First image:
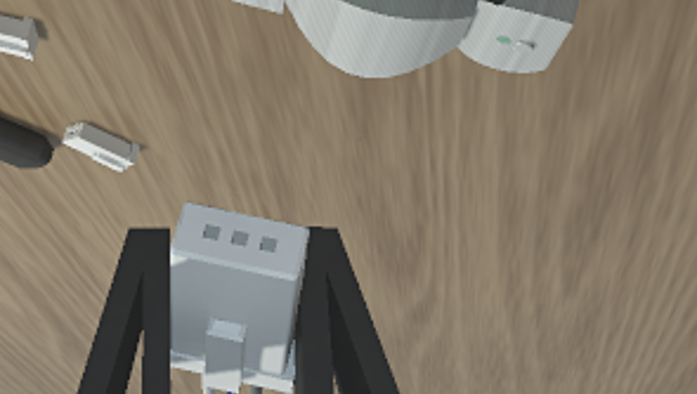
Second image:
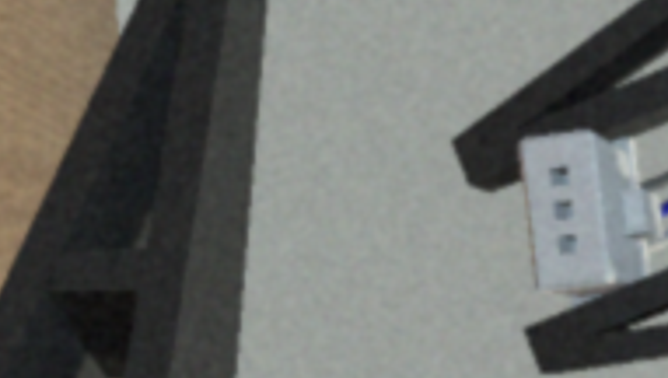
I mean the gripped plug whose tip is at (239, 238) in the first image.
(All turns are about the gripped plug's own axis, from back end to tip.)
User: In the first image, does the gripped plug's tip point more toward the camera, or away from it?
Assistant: Toward
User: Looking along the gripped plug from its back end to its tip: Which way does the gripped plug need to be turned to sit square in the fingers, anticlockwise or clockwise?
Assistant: Clockwise
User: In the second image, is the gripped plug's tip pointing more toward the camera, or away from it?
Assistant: Toward
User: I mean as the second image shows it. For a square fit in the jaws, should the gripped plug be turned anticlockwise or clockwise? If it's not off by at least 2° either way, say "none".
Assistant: Anticlockwise
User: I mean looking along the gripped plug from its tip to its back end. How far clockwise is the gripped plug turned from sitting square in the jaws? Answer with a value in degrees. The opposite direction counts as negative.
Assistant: 14.5
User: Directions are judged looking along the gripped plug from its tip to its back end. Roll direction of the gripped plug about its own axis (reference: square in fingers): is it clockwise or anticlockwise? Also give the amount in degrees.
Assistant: 14.5° clockwise
